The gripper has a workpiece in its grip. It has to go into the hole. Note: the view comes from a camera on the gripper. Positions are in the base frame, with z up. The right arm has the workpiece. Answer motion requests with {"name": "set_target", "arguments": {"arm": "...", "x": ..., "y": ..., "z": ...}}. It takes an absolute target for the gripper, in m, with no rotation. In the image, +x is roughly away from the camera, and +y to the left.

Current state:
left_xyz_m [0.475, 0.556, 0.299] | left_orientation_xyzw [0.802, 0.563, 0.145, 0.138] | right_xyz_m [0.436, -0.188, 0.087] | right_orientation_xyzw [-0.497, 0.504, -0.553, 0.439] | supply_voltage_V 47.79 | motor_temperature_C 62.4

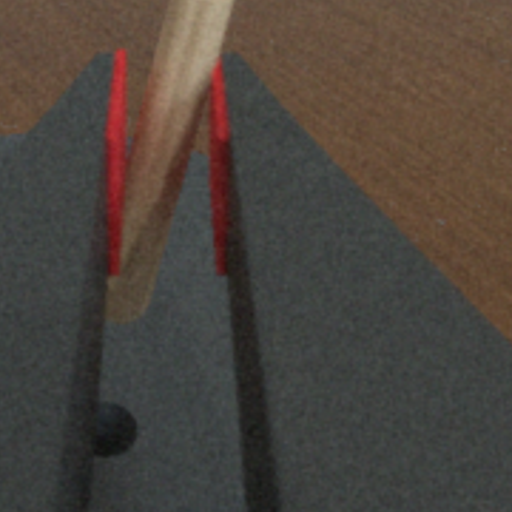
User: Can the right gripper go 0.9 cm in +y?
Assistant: {"name": "set_target", "arguments": {"arm": "right", "x": 0.436, "y": -0.179, "z": 0.087}}
